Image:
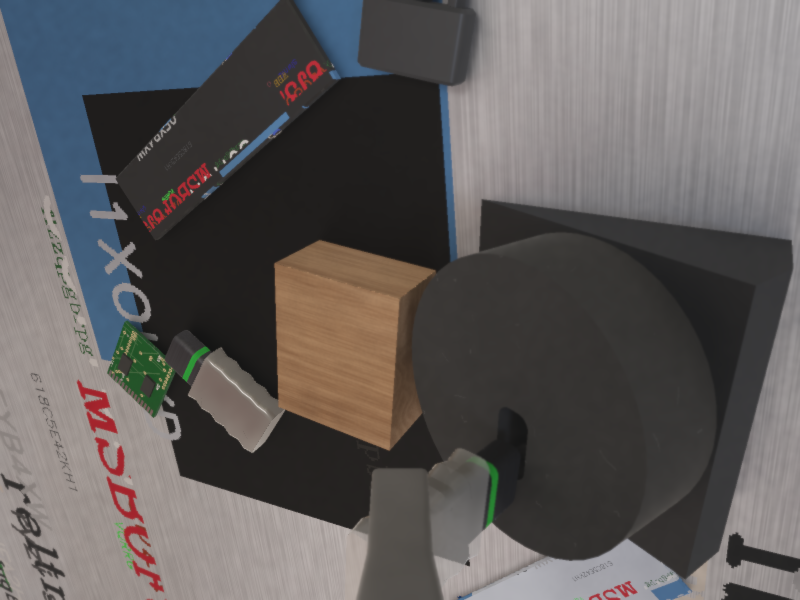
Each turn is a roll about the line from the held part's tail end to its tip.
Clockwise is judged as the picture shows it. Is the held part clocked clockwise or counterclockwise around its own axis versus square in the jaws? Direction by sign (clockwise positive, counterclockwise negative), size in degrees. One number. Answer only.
+0.5
